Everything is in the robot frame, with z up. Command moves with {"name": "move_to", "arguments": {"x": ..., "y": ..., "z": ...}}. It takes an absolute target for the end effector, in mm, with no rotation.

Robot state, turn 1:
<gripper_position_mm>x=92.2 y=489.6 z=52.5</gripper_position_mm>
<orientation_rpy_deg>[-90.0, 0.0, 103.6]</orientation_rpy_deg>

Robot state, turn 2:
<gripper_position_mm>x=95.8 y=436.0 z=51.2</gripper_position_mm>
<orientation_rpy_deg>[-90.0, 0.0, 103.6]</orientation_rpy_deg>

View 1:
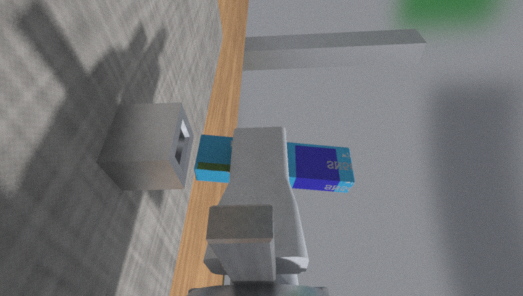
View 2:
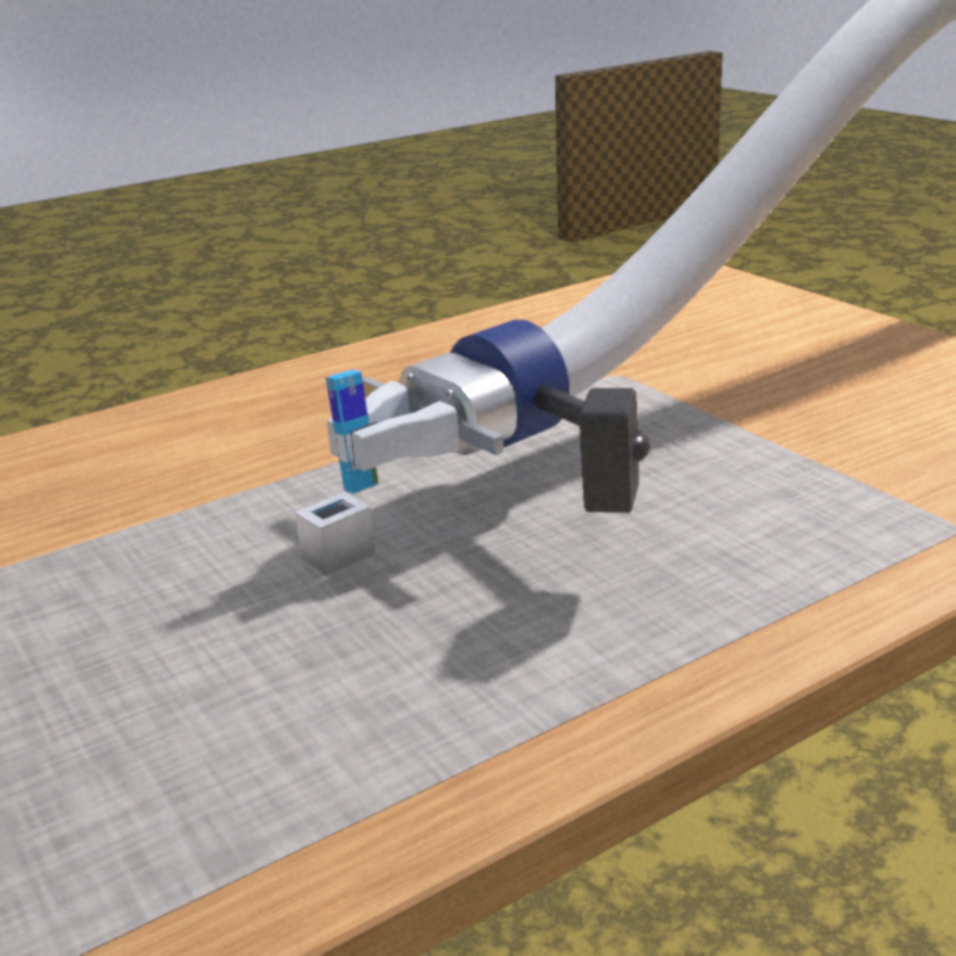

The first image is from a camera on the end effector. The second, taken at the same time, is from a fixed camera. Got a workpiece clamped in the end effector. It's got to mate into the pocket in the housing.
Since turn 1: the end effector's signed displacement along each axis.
x=3.6 y=-53.6 z=-1.3
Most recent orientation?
[-90.0, 0.0, 103.6]
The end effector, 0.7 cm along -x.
{"name": "move_to", "arguments": {"x": 88.8, "y": 436.0, "z": 51.2}}
